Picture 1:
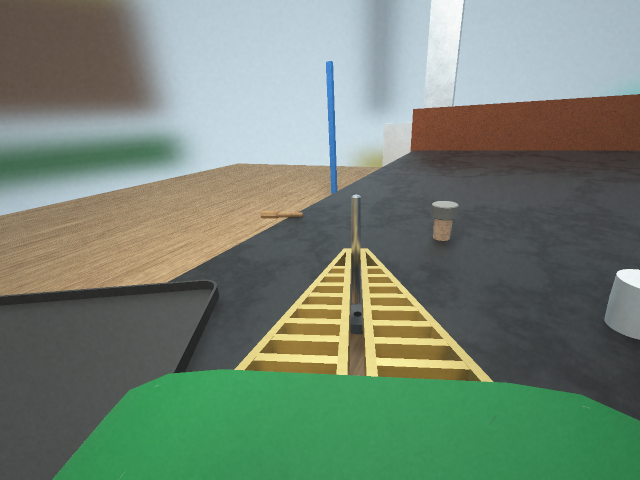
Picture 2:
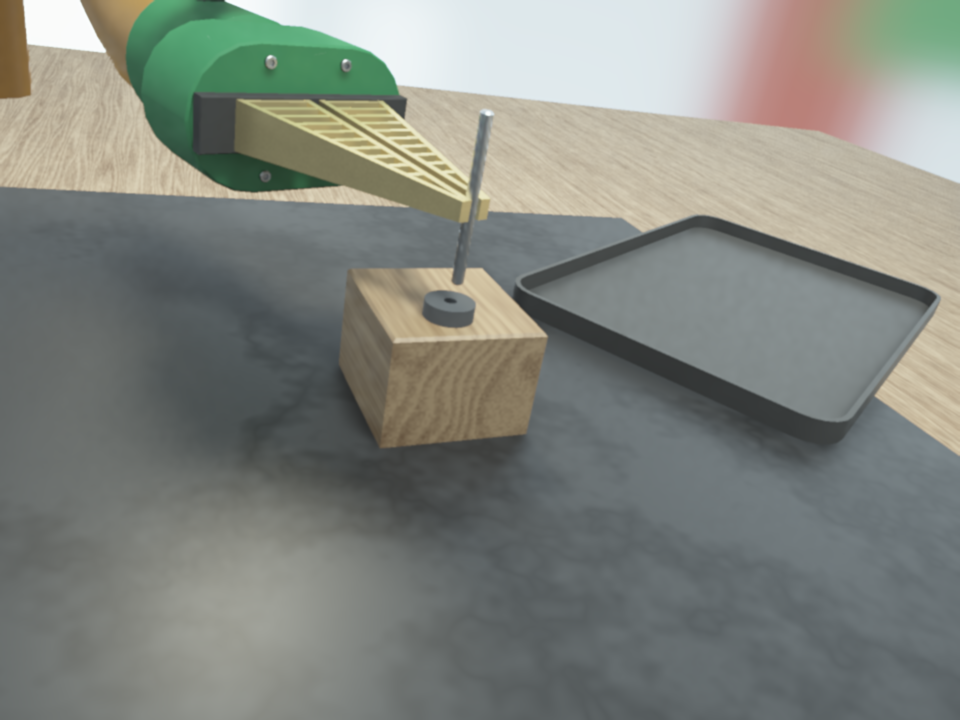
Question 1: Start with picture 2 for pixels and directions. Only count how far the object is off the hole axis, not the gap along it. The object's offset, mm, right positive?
1 mm

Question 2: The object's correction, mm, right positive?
-1 mm

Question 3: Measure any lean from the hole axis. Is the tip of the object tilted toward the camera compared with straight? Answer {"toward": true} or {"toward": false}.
{"toward": false}
